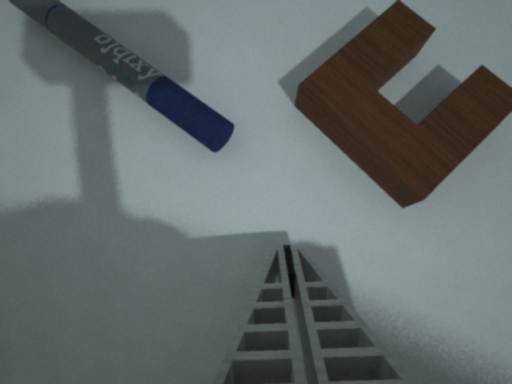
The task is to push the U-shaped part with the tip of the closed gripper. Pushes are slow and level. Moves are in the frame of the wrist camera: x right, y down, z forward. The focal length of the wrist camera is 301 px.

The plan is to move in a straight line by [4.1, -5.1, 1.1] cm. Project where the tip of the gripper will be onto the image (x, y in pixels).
[373, 140]

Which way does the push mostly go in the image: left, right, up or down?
up

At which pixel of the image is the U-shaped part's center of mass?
[395, 107]

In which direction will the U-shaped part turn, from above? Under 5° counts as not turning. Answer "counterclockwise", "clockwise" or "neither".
neither

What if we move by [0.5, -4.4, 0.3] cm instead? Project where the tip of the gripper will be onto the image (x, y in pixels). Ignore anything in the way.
[297, 153]

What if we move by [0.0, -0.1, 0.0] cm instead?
[286, 253]

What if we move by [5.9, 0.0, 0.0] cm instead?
[425, 256]

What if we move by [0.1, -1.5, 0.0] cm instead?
[288, 222]
